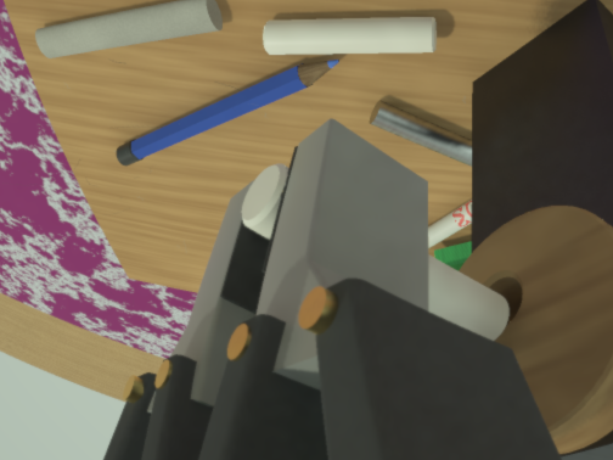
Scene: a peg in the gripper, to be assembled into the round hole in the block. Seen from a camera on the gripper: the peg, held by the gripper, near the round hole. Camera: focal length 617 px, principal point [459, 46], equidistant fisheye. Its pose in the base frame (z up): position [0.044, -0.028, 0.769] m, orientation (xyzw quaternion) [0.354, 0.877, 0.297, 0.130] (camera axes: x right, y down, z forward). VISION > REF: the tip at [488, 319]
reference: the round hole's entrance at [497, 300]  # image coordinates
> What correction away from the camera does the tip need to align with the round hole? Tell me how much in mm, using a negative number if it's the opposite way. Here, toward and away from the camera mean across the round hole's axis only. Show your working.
Tip at [488, 319], round hole at [497, 300]
Gap along the axis ≈ 3.0 mm
Pushed straight in, it lands at [498, 324]
Its miss has a component of 12.2 px closer to the camera
Scale that way ≈ 3.24 px/mm
Offset = 12.2 / 3.24 = 3.8 mm
Final answer: 3.8
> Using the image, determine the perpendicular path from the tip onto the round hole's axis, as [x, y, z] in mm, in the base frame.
[0.3, 0.0, -5.7]
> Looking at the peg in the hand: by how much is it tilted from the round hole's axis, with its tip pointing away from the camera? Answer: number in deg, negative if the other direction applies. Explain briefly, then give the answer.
Tip at [488, 319]
50 mm back along its center line: [286, 208]
If it were straight, that would be at [277, 208]
The difference has a component of 7.1 px closer to the camera
At about 2.21 px/mm, that's 7.1 / 2.21 = 3.2 mm
Its tail end leans asin(3.2 / 50) = 4° that way, so its tip points farther from the camera
Final answer: 4
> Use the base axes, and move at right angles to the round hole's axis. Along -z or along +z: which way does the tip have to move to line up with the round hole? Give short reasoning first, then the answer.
Move down in the image ≈ -4.3 mm, along [0.62, 0.00, 0.78]
Move farther from the camera ≈ 3.8 mm, along [0.78, 0.00, -0.62]
z: -4.3 × 0.78 + 3.8 × -0.62 = -5.7 mm
Final answer: -z
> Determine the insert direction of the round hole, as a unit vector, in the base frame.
[0.00, 1.00, 0.00]
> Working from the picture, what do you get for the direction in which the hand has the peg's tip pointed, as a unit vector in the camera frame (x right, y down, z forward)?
[0.65, 0.59, 0.48]
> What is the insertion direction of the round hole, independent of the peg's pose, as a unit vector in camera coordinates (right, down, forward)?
[0.70, 0.57, 0.43]
